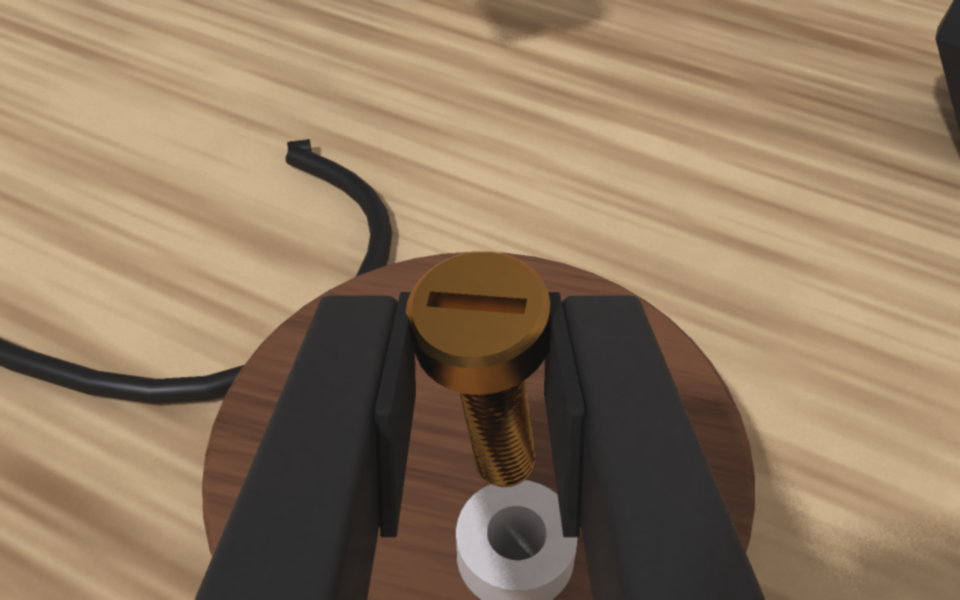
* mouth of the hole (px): [516, 532]
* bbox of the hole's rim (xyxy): [487, 506, 546, 560]
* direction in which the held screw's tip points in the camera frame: [0.11, 0.60, 0.80]
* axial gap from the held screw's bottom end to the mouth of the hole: 0.014 m
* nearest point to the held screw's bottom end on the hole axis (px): [519, 480]
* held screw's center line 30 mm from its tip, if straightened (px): [511, 317]
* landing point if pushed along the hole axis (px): [503, 514]
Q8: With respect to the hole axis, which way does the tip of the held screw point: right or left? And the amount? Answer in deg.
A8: right, 6°
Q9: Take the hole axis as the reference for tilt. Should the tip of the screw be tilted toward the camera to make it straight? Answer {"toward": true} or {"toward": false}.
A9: {"toward": true}
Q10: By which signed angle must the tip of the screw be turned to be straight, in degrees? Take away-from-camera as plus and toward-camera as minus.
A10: -4°
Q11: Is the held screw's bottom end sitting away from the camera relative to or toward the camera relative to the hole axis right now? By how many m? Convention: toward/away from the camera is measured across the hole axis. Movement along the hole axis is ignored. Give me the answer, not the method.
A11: away, 0.003 m
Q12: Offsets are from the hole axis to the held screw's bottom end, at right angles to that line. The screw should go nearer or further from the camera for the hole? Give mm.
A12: Nearer, 3 mm.
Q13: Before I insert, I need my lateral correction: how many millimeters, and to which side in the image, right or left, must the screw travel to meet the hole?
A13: 2 mm, right
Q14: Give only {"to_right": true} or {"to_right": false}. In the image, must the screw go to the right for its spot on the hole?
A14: {"to_right": true}
